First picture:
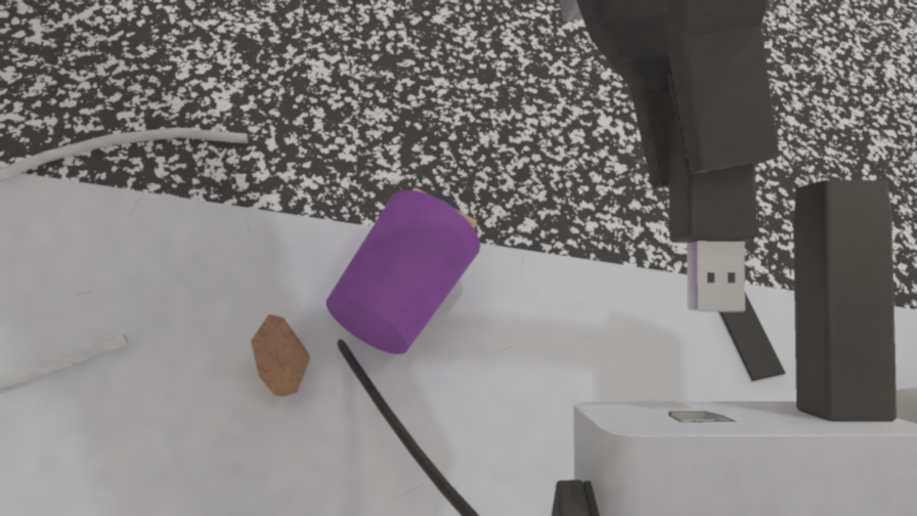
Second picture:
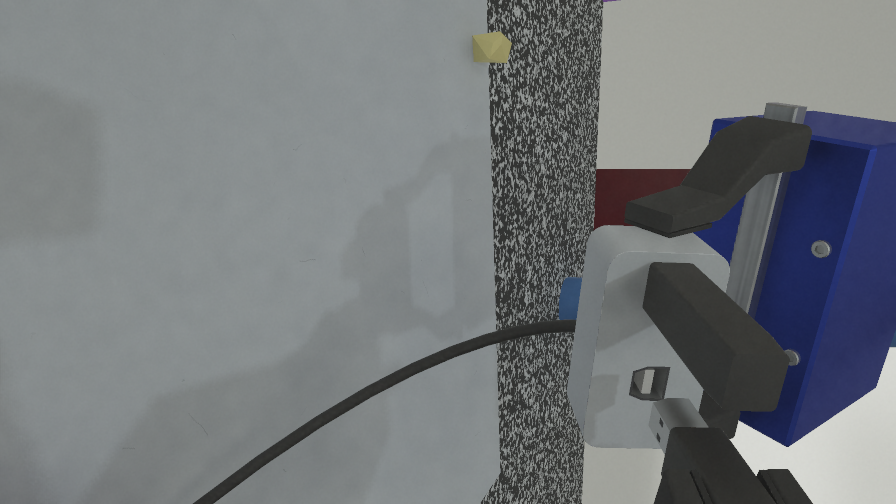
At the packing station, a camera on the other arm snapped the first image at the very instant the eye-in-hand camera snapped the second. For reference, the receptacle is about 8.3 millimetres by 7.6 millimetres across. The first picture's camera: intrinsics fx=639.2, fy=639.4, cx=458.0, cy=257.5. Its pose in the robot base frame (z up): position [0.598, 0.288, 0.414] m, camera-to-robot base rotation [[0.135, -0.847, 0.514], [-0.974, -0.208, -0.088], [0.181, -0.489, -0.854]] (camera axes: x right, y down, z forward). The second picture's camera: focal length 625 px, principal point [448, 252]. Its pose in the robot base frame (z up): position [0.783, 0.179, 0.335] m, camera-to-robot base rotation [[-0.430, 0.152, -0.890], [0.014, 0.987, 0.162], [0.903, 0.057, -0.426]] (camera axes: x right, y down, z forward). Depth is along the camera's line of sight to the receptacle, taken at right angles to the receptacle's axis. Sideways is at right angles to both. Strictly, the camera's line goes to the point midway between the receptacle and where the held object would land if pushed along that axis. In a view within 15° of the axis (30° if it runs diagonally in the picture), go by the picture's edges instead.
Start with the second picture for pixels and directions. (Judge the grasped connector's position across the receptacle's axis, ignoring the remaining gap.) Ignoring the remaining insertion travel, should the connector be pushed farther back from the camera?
Yes.

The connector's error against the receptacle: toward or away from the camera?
Toward

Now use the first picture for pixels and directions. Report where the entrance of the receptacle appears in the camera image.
[697, 416]

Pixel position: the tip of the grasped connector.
[711, 310]

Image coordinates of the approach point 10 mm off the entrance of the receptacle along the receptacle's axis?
[696, 356]

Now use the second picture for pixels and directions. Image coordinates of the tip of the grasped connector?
[667, 413]

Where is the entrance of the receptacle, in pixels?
[648, 383]

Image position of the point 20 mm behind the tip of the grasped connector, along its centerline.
[708, 480]

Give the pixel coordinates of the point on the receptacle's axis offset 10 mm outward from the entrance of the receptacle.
[664, 408]

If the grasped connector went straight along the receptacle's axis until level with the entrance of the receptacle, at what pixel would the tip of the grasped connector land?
[640, 369]

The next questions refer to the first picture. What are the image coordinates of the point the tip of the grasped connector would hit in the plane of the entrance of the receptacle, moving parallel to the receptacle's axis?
[713, 413]
